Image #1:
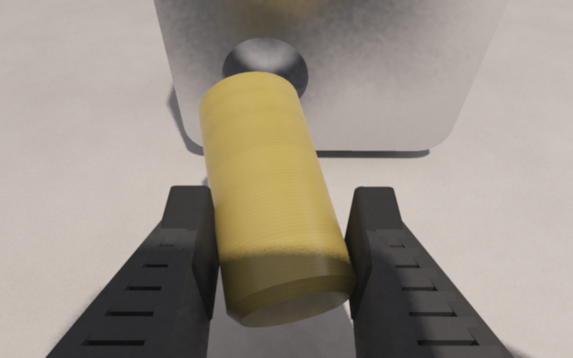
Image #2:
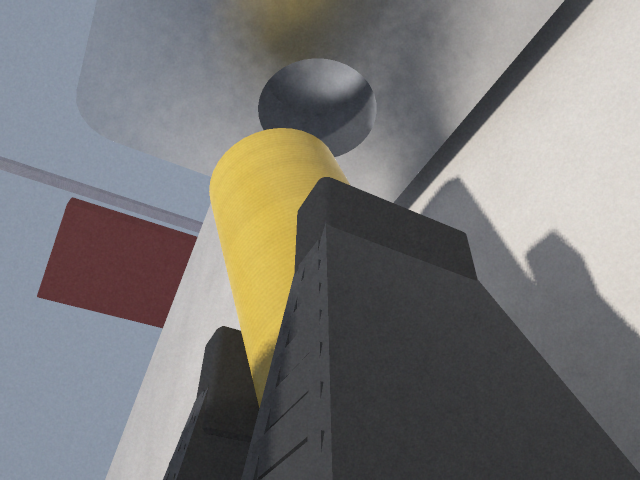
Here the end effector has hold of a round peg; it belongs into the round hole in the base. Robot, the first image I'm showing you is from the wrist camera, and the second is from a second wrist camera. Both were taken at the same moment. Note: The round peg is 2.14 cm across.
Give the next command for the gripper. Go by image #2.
Swing the round peg's rear end 15 degrees left and 7 degrees away from the camera, pivoting on its tip. Move the round peg 7.6 mm right. Then push it straight in.
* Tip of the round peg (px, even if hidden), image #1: (248, 103)
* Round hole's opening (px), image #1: (265, 78)
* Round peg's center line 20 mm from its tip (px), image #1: (266, 181)
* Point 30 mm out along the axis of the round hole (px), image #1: (260, 158)
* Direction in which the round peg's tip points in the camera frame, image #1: [-0.22, -0.84, 0.50]
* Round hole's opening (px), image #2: (317, 113)
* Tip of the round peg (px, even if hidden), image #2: (273, 180)
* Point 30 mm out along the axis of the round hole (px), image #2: (319, 224)
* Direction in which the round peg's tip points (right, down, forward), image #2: [-0.29, -0.63, 0.72]
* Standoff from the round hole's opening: 20.6 mm
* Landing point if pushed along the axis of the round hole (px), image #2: (277, 109)
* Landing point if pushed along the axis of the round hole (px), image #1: (253, 53)

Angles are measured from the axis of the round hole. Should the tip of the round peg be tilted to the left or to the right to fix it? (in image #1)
The tip should be tilted to the right.

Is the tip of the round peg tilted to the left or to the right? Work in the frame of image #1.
The tip is tilted to the left.
